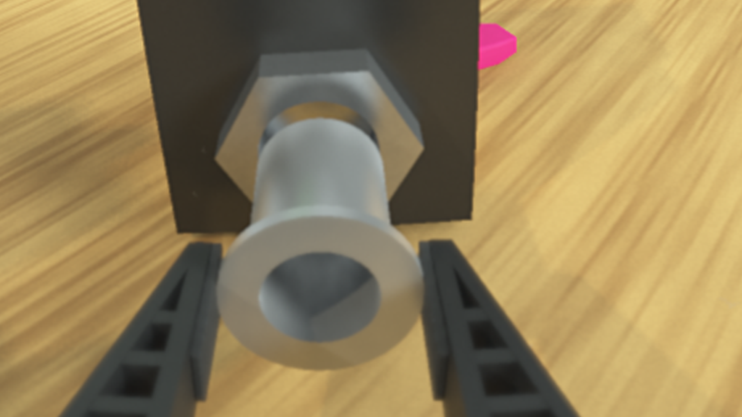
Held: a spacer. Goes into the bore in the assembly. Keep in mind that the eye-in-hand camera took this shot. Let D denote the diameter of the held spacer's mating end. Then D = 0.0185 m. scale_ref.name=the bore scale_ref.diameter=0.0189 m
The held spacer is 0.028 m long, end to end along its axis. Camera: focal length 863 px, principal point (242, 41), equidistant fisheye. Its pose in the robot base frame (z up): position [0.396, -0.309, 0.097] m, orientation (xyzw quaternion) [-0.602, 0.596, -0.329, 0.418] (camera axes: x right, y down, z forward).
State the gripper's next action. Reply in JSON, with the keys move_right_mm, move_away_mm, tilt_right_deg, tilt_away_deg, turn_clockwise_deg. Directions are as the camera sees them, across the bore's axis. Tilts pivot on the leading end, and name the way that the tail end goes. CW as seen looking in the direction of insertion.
{"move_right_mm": -0.2, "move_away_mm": 1.0, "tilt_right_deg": 0, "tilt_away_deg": 2, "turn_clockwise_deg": 0}
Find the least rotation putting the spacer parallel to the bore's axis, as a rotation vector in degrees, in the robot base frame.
[0, -2, 0]
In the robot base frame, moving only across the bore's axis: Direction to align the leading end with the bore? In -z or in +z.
-z
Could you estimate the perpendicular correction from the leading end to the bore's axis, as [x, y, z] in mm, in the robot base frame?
[0.0, 0.2, -1.0]
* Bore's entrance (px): (319, 154)
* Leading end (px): (320, 173)
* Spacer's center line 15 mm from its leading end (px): (320, 234)
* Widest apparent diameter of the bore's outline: 122 px
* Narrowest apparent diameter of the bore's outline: 101 px
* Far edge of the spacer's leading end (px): (320, 223)
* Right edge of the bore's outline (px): (380, 153)
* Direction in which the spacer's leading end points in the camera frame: [0.07, -0.41, 0.91]
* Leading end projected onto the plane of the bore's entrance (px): (320, 148)
